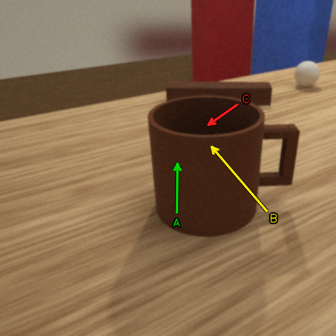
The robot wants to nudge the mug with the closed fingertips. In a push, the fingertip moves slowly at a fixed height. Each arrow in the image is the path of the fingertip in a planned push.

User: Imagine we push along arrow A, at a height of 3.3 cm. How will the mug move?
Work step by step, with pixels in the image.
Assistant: The push goes from (176, 212) to (177, 164).
In the image, it goes mostly up.
The center of mass is at (213, 169).
The push's line passes left of the center of mass.
Pushing up, left of the center of mass, turns it clockwise.
Answer: It slides, and turns clockwise by about 45° (seen from above).
